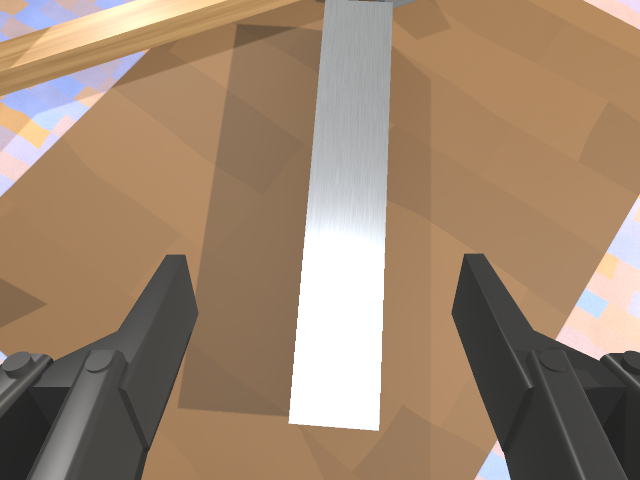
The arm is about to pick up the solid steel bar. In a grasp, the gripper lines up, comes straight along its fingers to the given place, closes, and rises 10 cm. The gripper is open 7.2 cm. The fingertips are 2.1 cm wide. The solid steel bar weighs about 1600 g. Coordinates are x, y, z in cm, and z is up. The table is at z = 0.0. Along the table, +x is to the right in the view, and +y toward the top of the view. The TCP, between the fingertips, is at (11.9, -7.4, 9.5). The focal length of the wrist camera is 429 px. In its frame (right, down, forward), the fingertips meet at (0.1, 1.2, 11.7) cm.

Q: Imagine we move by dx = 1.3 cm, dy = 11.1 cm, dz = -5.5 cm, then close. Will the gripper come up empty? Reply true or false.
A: true
